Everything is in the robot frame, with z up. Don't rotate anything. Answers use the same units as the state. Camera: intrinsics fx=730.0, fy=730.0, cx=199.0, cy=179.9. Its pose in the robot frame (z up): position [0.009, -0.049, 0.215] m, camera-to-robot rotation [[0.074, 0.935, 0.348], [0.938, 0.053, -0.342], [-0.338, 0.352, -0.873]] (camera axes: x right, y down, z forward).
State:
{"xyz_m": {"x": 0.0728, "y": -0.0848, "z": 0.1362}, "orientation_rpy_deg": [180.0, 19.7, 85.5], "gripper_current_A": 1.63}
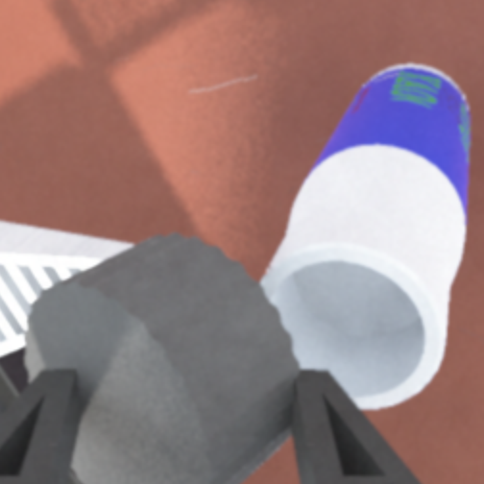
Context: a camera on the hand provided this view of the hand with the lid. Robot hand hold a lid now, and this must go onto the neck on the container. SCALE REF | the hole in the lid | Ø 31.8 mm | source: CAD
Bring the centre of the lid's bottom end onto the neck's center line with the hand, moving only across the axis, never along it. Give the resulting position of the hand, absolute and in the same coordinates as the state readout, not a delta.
{"x": 0.0727, "y": -0.0645, "z": 0.1362}

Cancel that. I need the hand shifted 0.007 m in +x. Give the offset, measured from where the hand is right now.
{"x": 0.0070, "y": 0.0000, "z": 0.0000}
